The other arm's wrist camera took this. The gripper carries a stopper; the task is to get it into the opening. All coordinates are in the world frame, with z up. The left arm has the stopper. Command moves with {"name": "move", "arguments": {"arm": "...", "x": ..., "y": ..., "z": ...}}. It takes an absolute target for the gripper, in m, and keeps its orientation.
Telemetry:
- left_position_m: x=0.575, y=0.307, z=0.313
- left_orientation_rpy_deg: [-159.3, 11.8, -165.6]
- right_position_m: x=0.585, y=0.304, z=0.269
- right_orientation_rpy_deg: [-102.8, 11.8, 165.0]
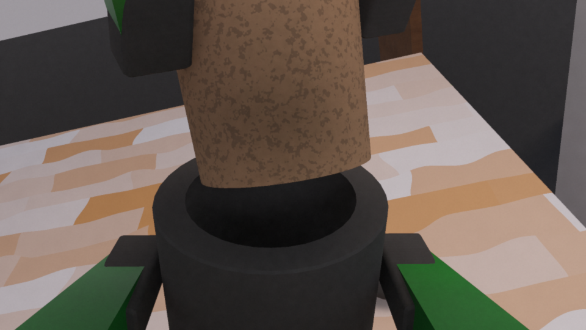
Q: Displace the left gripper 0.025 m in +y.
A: {"name": "move", "arguments": {"arm": "left", "x": 0.575, "y": 0.332, "z": 0.313}}
